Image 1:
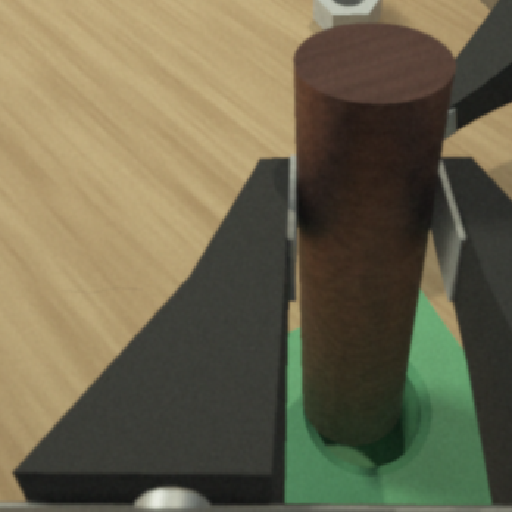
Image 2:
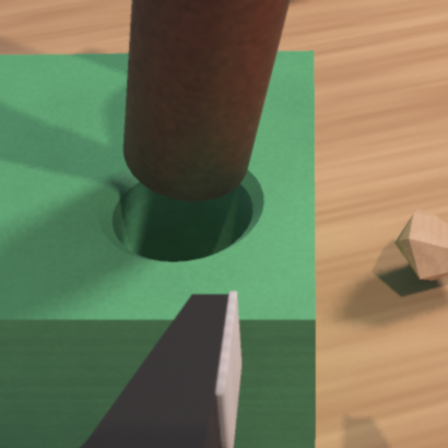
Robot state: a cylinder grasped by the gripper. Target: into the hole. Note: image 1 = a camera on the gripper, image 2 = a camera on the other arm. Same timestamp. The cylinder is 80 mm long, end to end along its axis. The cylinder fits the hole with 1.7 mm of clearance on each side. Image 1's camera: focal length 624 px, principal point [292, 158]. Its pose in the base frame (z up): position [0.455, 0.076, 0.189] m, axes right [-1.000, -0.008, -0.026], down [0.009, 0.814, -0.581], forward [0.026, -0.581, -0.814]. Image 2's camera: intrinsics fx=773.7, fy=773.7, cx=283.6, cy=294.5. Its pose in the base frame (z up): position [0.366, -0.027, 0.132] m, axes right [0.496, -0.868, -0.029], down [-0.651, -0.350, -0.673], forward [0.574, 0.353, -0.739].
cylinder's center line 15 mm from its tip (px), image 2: [197, 83]
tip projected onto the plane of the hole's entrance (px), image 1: [349, 406]
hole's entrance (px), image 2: [181, 203]

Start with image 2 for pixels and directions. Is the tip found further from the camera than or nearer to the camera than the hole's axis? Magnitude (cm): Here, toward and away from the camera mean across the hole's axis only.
further, 0.30 cm

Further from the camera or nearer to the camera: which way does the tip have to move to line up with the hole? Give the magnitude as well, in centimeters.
nearer, 0.30 cm
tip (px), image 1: [351, 396]
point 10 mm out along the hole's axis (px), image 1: [370, 392]
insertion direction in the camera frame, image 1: [0.03, 0.58, 0.81]
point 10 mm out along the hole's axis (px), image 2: [173, 156]

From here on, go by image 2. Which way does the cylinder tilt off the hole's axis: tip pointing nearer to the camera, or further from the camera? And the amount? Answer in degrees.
further, 10 degrees

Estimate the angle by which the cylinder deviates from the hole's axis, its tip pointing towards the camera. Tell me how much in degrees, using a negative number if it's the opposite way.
-10
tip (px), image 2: [186, 153]
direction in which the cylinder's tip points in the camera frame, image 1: [0.02, 0.78, 0.62]

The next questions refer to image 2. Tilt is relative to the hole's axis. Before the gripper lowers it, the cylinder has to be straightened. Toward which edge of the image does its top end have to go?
Left

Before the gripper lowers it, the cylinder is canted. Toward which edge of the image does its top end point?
Right
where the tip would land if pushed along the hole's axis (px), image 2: [192, 190]
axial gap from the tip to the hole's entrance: 0.79 cm
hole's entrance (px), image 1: [366, 405]
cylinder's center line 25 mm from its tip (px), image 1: [356, 323]
